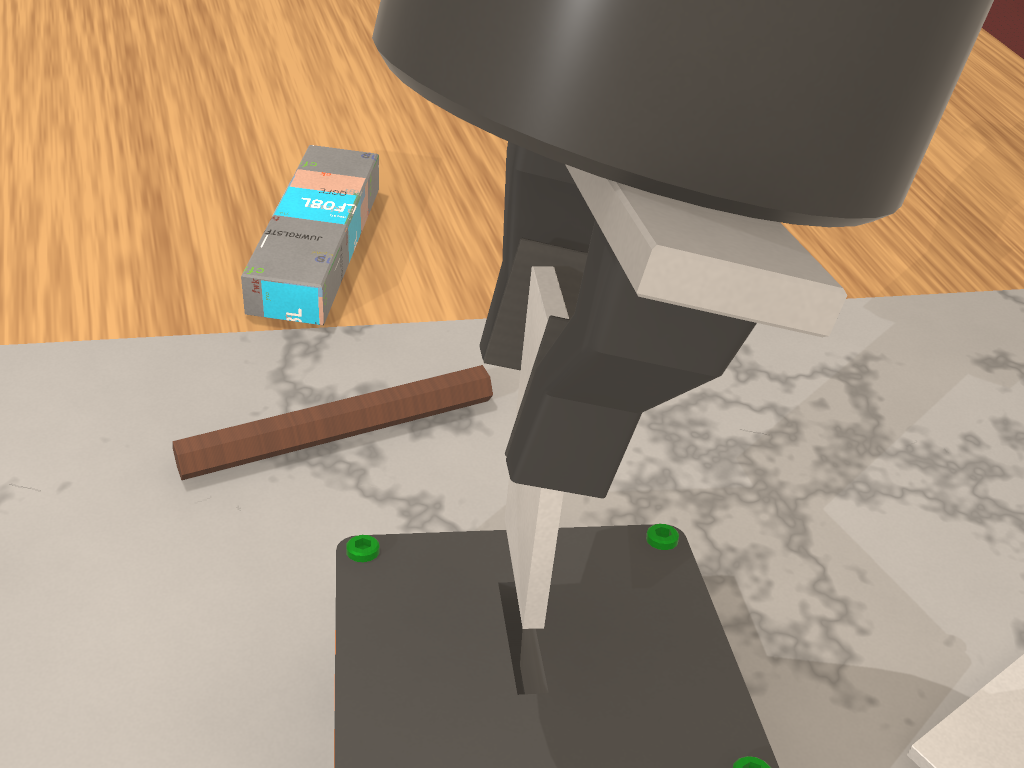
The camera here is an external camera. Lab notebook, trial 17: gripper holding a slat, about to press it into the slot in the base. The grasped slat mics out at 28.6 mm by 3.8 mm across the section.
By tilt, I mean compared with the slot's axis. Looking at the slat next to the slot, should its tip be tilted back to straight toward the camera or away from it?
Its tip should be tilted back toward the camera.
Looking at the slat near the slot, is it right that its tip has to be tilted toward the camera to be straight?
Yes
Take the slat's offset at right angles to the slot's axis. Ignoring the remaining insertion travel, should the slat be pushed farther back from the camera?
No.
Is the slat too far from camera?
Yes
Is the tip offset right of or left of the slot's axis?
Left
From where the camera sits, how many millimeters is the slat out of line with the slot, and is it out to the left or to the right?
1 mm, to the left
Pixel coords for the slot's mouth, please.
[521, 634]
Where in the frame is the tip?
[523, 571]
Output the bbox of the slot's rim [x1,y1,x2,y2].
[498, 581, 548, 694]
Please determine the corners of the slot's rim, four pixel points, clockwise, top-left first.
[498, 582], [526, 581], [548, 693], [517, 694]
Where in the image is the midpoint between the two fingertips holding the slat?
[536, 413]
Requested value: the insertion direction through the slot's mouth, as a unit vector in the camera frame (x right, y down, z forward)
[-0.05, 0.86, 0.51]
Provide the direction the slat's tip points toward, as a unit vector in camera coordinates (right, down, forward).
[-0.08, 0.81, 0.58]
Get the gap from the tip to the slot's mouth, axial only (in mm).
13 mm
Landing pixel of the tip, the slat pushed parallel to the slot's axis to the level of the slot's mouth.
[519, 623]
